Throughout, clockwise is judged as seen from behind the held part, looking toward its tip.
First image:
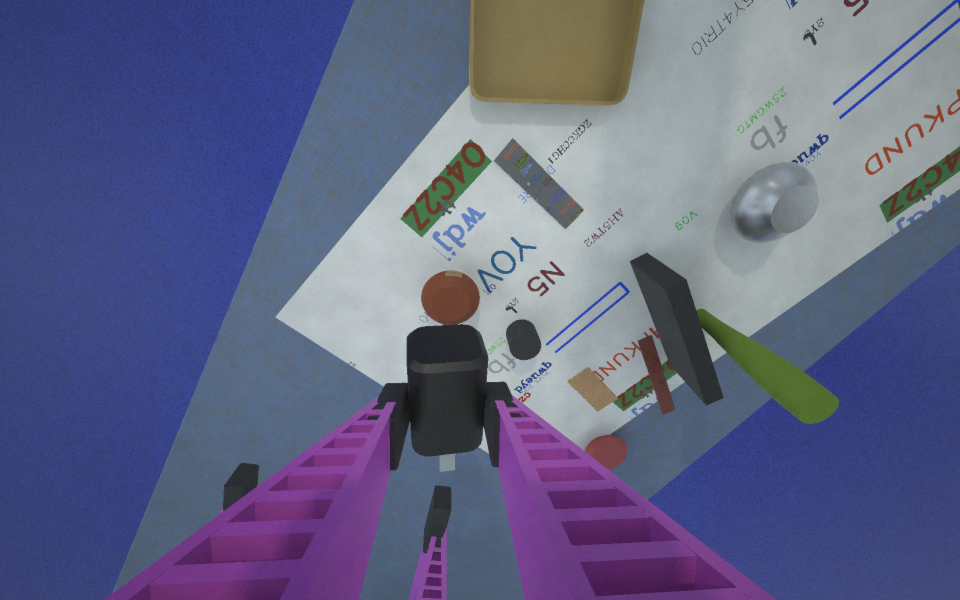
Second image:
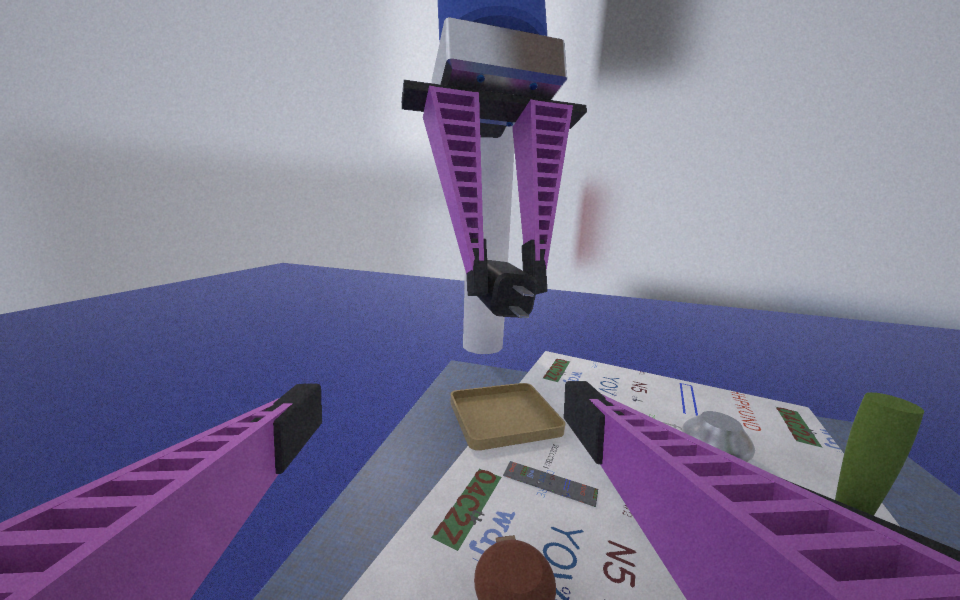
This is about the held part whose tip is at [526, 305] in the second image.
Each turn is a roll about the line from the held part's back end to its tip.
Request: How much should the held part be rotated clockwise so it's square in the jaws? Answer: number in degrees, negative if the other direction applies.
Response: 6
